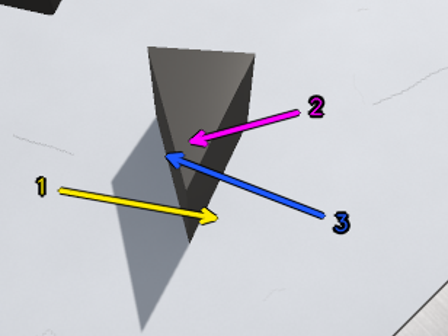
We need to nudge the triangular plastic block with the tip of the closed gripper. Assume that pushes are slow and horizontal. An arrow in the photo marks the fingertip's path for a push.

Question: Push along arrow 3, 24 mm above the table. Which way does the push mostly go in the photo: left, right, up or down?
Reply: left

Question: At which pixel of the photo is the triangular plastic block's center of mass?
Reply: (197, 128)

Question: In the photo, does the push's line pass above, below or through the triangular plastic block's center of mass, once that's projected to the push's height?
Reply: Below it

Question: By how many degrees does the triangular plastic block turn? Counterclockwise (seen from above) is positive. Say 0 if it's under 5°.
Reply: -56
